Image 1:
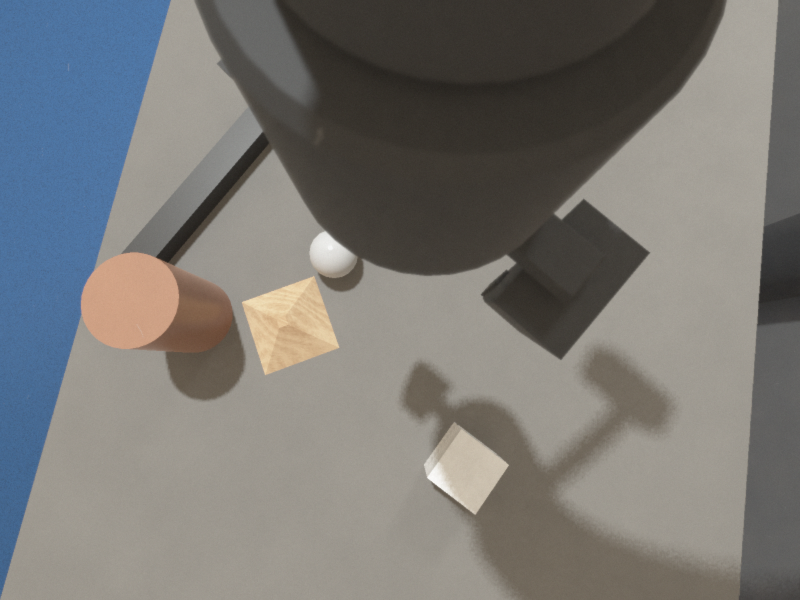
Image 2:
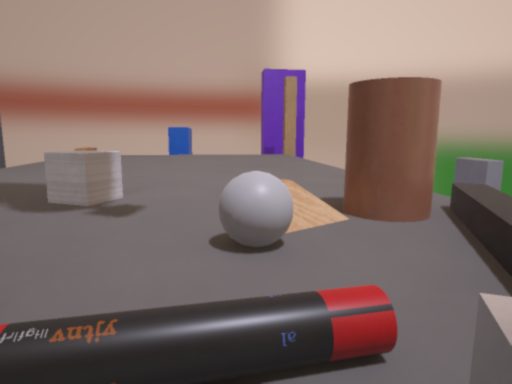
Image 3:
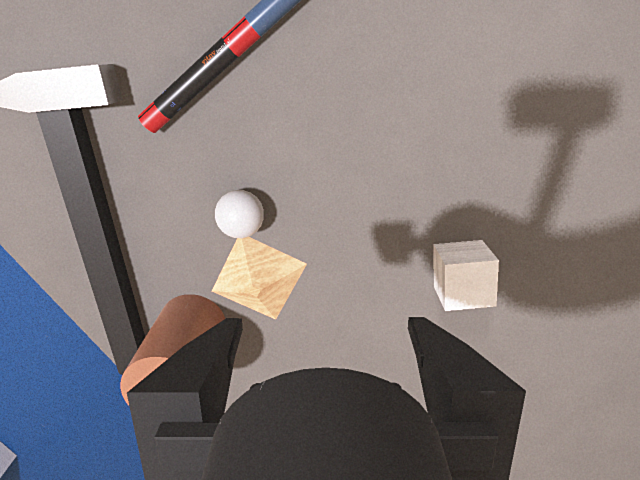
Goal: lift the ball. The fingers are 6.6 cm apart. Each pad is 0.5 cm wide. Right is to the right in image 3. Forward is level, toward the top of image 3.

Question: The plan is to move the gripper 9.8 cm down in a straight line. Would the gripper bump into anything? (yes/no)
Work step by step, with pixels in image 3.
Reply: Path of the gripper's tip: [325, 323] to [324, 232]
Height above the table: 18.4 cm to 8.6 cm
Nothing is in the way.
Answer: no
